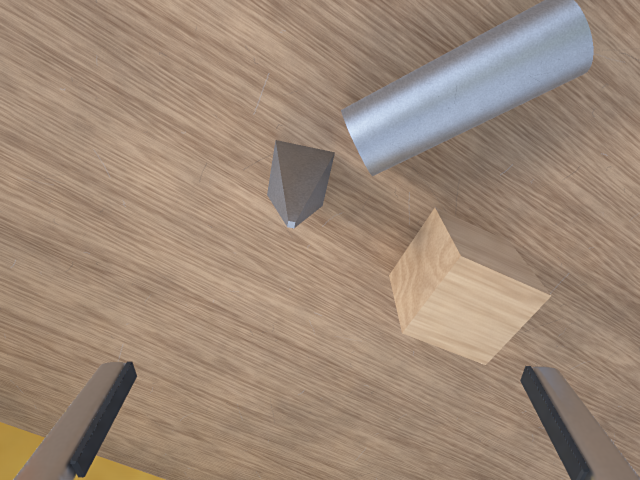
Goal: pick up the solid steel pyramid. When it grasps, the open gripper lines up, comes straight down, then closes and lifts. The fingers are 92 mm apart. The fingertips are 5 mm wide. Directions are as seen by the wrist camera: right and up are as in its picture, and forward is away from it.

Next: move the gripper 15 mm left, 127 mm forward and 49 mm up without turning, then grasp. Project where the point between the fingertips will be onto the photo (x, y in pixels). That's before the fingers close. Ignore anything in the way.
(295, 207)

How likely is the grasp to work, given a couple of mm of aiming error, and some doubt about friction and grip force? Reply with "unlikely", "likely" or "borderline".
likely

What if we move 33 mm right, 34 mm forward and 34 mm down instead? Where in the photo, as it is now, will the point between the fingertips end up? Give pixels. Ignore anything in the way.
(427, 442)

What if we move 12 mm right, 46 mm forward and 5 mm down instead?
(358, 341)
